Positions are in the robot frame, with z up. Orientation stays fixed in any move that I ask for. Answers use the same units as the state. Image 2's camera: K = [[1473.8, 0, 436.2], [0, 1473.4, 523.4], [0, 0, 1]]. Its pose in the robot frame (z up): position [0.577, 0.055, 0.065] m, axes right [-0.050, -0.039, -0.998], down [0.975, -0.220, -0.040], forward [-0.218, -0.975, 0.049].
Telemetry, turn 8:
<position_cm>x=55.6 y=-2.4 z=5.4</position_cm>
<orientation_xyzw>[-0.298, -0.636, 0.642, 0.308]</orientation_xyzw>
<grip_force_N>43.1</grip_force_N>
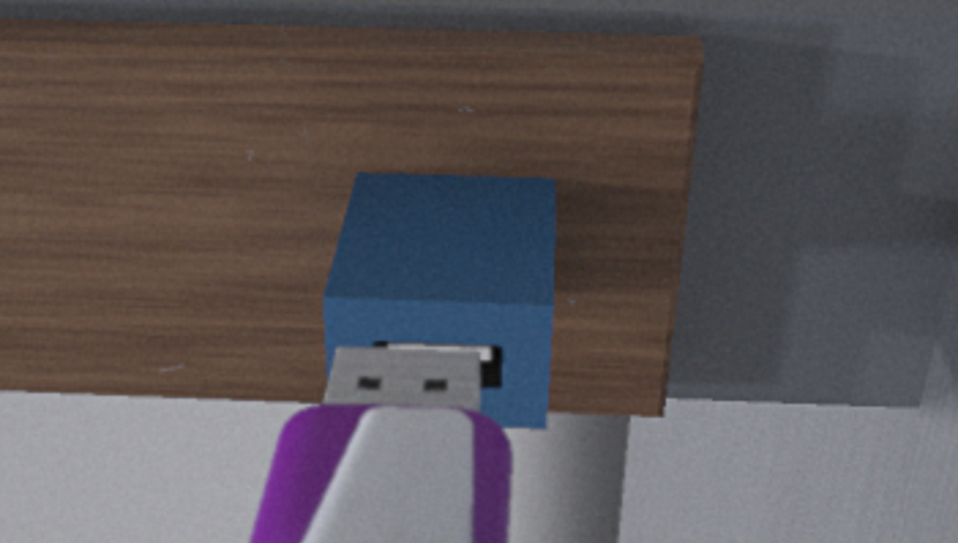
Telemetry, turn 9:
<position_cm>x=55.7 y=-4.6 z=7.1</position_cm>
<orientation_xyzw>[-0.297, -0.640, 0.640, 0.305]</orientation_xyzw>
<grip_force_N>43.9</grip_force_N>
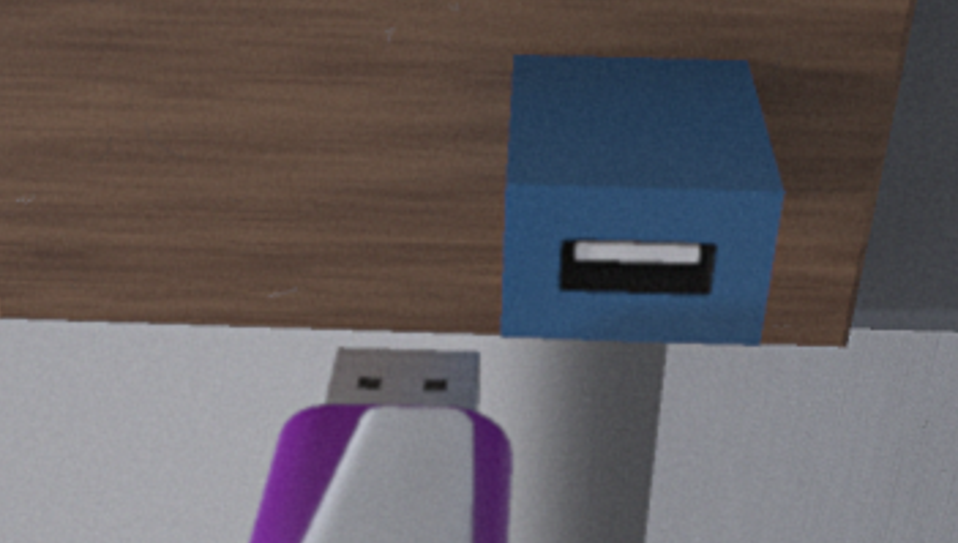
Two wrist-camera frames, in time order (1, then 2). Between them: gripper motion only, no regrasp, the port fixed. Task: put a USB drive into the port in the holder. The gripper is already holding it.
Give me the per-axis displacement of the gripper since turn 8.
x=0.1 y=-2.2 z=1.7
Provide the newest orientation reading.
[-0.297, -0.640, 0.640, 0.305]
